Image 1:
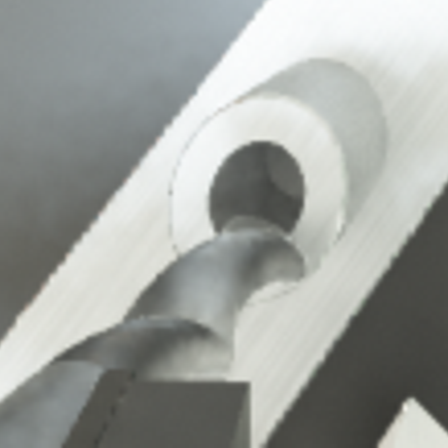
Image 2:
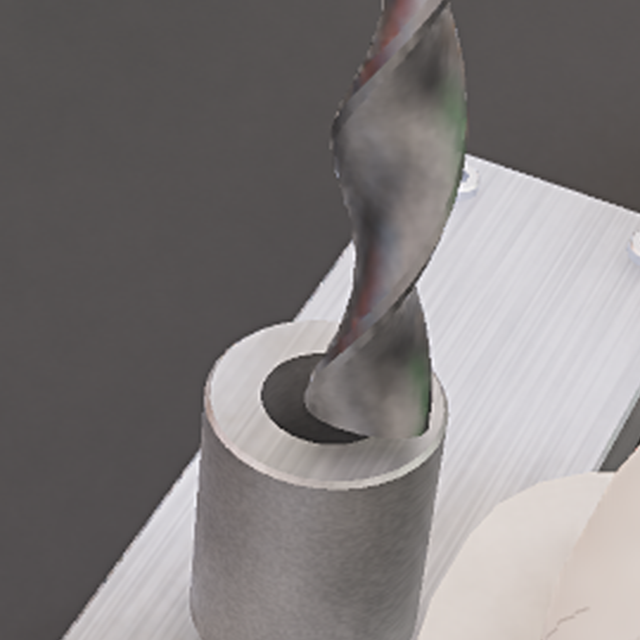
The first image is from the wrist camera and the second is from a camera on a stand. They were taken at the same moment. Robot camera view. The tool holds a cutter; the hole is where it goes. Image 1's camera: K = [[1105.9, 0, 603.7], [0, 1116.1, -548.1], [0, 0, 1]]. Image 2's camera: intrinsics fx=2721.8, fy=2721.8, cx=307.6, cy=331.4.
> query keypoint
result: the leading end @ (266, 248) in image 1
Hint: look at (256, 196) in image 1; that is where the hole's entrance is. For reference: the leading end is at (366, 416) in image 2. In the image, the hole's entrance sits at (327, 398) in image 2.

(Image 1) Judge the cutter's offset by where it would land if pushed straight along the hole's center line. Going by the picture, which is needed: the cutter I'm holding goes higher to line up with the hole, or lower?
higher
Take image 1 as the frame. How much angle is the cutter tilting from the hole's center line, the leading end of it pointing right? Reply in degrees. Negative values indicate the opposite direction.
0
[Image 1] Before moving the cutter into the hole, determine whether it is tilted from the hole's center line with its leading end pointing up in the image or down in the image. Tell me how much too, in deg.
2° down
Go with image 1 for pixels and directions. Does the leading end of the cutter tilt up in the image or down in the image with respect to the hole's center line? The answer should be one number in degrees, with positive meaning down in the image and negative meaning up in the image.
2
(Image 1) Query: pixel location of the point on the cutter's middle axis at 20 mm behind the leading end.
(197, 317)
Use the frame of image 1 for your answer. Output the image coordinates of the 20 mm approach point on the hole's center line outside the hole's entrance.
(186, 264)
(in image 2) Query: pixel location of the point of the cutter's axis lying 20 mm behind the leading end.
(392, 197)
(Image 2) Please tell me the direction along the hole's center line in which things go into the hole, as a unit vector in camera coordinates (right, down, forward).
[-0.08, 0.74, 0.66]
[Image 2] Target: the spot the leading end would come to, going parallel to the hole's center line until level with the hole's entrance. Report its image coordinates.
(364, 432)
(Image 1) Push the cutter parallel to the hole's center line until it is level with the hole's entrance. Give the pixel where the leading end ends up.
(271, 243)
